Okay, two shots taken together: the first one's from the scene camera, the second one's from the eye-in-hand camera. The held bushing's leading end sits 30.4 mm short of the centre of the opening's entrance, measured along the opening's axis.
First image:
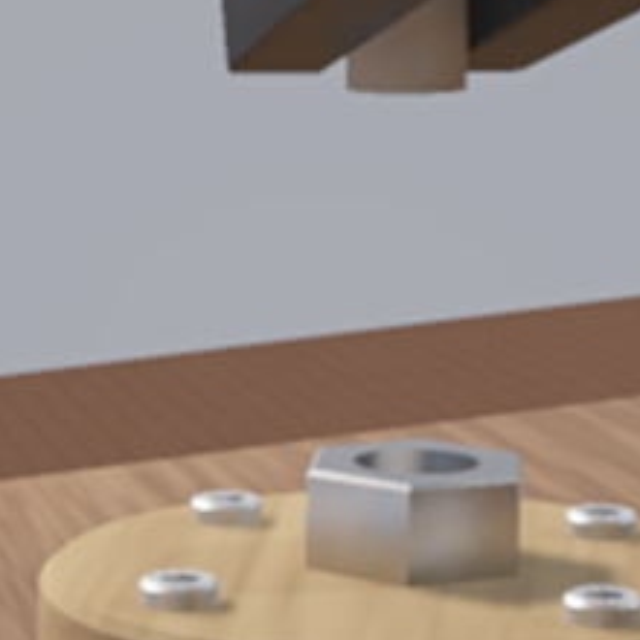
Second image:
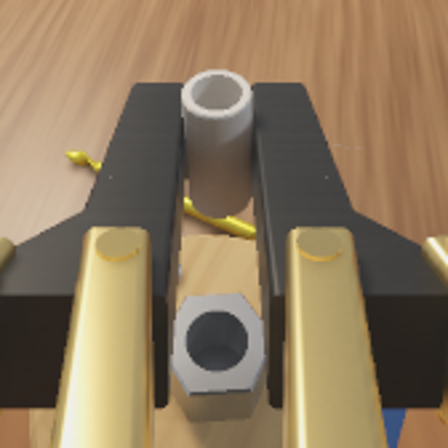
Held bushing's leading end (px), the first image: [406, 89]
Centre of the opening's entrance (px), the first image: [416, 461]
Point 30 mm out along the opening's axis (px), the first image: [425, 98]
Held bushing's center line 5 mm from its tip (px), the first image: [406, 28]
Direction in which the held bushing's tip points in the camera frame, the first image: [0.01, 0.98, 0.20]
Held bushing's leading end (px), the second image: [220, 191]
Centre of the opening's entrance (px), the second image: [216, 340]
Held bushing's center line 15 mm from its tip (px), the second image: [217, 121]
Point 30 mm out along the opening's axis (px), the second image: [216, 222]
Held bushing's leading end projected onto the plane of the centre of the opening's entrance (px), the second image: [220, 310]
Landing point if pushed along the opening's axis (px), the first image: [398, 449]

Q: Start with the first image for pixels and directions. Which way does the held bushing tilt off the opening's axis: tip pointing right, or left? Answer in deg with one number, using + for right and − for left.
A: 1

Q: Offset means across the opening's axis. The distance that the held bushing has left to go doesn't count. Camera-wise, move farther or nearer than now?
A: Nearer

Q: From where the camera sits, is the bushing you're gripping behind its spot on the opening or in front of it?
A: Behind

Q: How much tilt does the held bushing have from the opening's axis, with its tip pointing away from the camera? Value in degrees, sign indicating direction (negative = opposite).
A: 1

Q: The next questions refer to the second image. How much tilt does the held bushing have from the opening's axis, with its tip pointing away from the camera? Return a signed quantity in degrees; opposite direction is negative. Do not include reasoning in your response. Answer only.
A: 0
